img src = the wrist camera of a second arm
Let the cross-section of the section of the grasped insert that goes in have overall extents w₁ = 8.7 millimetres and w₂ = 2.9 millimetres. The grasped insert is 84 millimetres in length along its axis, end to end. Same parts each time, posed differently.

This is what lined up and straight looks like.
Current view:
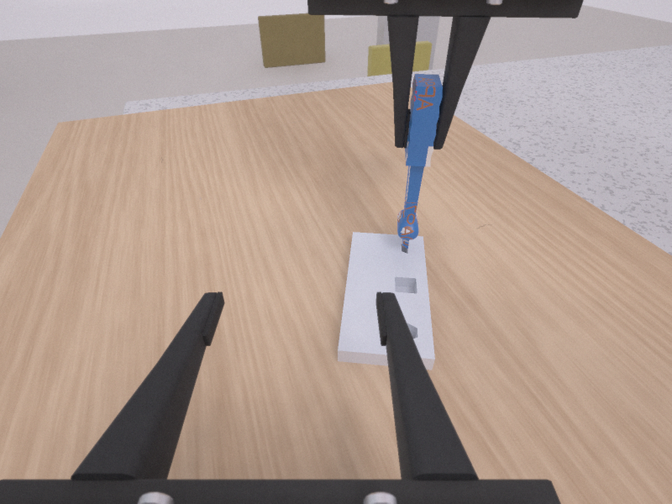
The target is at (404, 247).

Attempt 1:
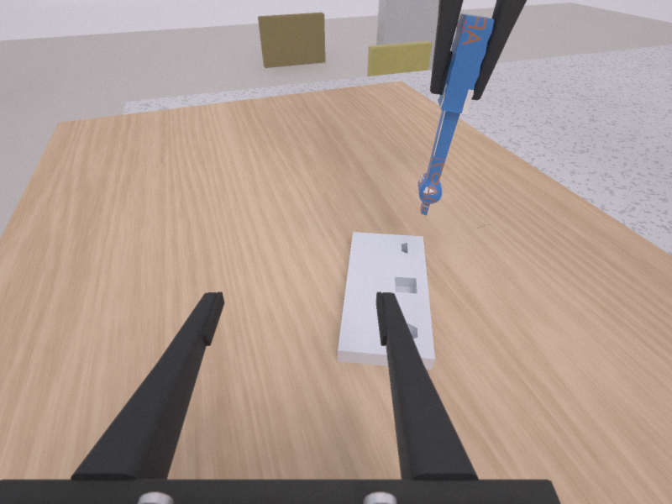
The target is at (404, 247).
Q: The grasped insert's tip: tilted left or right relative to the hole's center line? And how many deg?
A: Left, 5°

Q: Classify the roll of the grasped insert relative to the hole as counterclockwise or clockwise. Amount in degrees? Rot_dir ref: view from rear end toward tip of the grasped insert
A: Clockwise, 2°

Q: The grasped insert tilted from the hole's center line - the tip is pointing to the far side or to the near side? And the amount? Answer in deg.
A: Near side, 7°
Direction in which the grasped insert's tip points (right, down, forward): [-0.11, 0.82, 0.56]
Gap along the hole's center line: 24.7 mm

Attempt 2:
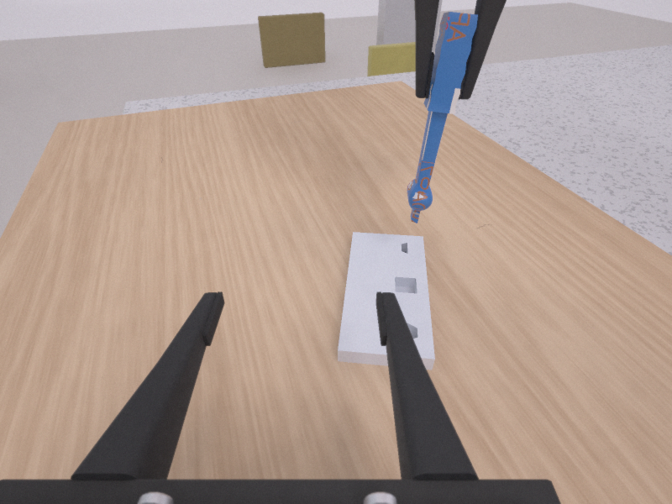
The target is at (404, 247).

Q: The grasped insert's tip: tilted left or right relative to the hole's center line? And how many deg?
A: Left, 4°

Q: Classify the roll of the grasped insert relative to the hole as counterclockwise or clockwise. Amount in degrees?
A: 0°

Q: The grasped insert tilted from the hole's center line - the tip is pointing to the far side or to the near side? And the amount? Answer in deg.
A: Near side, 11°

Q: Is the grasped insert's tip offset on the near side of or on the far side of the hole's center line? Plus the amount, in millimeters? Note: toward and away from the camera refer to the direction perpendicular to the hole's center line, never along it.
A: Near side, 10.7 mm
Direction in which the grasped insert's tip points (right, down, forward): [-0.10, 0.86, 0.51]
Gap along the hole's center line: 26.8 mm

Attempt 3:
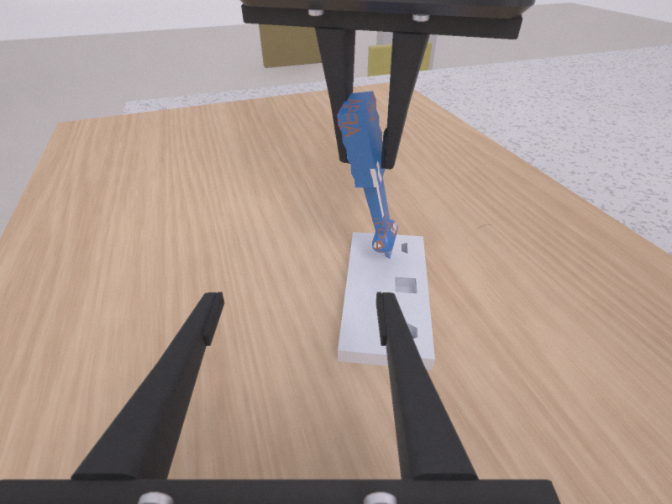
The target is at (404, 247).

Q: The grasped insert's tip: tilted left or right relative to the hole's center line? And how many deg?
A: Right, 12°

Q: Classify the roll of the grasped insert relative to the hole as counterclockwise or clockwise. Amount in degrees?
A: Clockwise, 12°

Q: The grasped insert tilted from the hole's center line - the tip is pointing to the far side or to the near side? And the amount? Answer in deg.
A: Far side, 8°

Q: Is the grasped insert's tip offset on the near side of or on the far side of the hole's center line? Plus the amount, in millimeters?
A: Near side, 8.8 mm
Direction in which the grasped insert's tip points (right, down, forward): [0.25, 0.67, 0.70]
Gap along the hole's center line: 2.5 mm

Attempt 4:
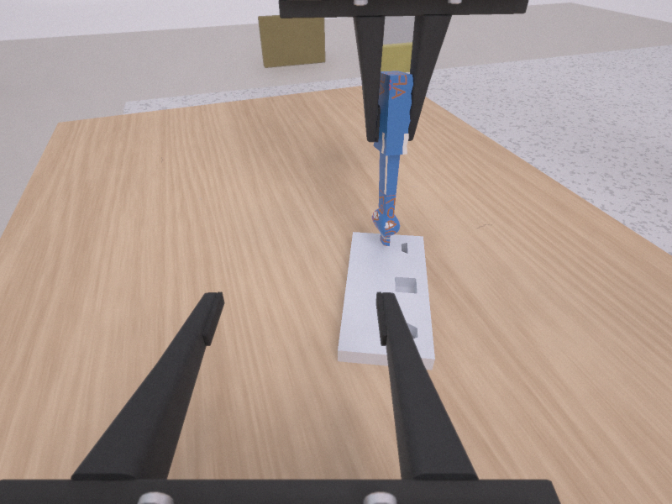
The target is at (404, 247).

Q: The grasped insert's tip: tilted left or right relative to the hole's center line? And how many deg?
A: Right, 2°

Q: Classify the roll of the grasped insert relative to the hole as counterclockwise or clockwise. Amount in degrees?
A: Counterclockwise, 20°

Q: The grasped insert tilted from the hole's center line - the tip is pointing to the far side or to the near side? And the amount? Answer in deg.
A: Near side, 10°
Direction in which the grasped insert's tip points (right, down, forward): [0.01, 0.86, 0.51]
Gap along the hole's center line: 2.5 mm

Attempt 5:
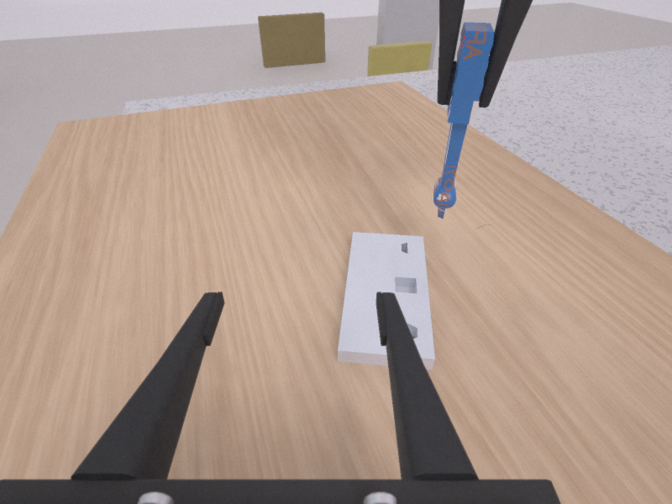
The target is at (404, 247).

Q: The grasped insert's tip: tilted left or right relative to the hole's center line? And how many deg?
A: 0°

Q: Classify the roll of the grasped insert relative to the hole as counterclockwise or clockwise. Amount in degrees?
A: Clockwise, 6°

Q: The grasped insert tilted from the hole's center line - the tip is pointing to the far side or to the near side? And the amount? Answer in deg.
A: 0°

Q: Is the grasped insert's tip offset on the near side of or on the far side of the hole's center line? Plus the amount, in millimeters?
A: Far side, 5.4 mm
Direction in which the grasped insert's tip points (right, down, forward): [0.01, 0.76, 0.65]
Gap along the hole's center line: 21.3 mm

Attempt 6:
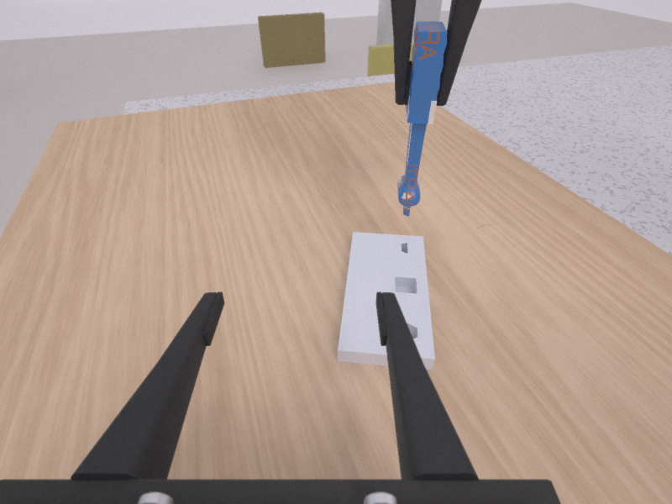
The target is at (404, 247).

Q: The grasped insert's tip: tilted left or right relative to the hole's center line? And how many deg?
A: 0°

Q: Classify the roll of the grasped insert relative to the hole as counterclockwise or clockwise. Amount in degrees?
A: Counterclockwise, 1°

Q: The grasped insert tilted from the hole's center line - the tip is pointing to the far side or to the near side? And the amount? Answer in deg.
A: Far side, 2°

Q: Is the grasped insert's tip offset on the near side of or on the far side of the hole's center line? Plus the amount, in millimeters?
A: Far side, 2.7 mm
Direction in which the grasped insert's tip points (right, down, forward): [0.01, 0.74, 0.67]
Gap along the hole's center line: 21.6 mm

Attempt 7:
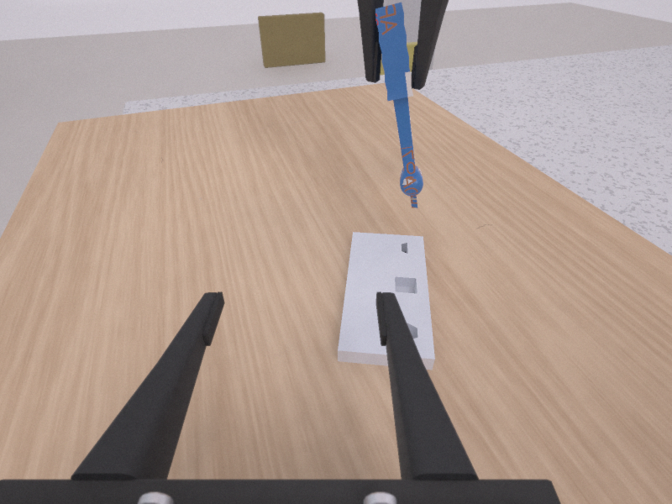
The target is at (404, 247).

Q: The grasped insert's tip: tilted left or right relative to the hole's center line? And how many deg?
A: Right, 15°

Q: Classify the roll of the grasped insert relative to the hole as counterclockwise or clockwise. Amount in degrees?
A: Clockwise, 1°

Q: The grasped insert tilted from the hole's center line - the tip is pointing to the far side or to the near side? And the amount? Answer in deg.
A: Near side, 11°

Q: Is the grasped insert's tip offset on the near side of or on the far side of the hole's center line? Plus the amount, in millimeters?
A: Near side, 3.0 mm
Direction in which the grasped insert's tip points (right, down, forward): [0.21, 0.88, 0.43]
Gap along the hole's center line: 29.6 mm
